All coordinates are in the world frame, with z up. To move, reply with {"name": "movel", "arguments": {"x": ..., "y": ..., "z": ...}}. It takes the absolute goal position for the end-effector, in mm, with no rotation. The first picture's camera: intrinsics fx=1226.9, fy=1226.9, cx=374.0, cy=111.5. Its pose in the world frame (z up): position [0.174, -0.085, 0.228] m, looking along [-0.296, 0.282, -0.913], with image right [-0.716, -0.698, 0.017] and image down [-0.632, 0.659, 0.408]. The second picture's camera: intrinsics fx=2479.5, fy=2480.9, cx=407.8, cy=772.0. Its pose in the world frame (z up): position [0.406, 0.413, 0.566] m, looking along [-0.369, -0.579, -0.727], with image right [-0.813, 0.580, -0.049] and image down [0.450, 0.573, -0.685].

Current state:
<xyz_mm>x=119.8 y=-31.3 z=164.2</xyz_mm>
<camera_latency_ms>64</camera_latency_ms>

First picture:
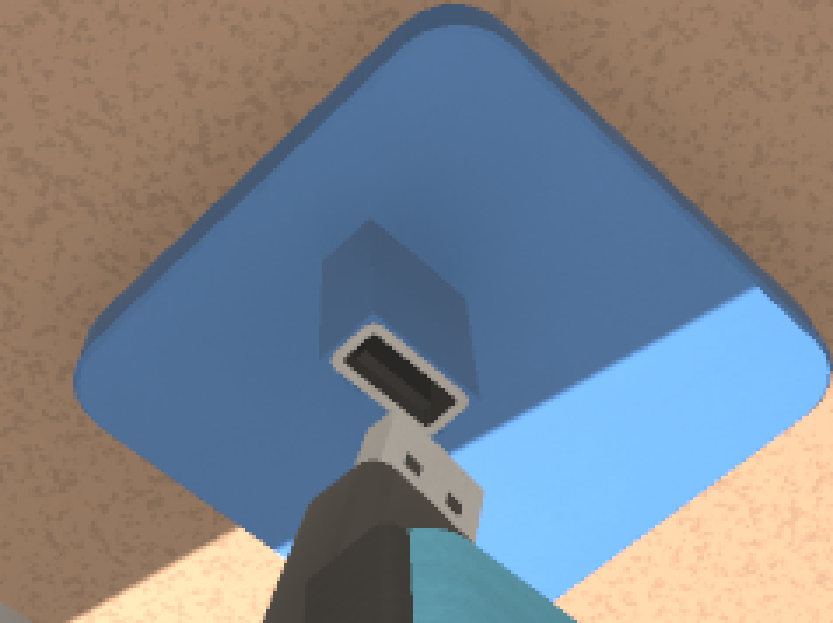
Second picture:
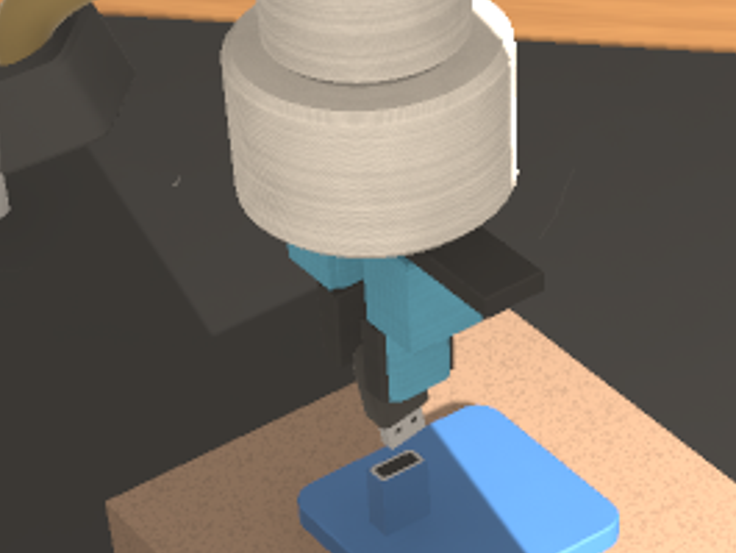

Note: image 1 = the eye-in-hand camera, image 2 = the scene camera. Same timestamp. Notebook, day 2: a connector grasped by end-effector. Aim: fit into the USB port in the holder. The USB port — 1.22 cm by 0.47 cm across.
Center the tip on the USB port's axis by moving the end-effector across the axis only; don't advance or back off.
{"name": "movel", "arguments": {"x": 122.9, "y": -31.4, "z": 164.2}}
